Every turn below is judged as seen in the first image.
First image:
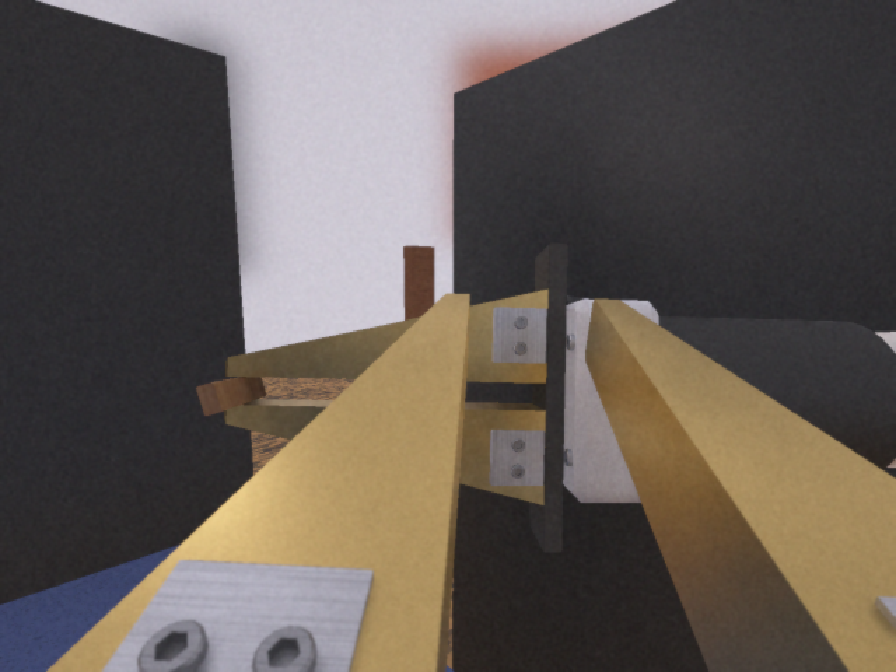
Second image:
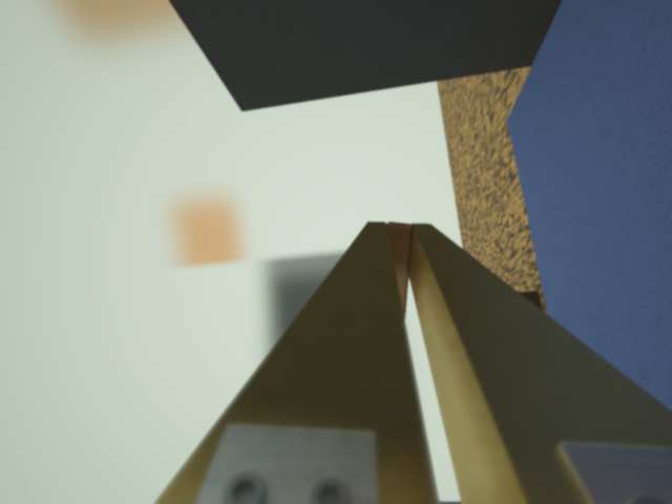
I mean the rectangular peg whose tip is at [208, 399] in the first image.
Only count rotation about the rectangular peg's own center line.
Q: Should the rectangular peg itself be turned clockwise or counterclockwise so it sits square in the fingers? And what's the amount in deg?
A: 18° clockwise

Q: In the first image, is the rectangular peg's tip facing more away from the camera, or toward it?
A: toward

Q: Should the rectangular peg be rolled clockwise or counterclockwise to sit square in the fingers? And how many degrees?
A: 18° clockwise
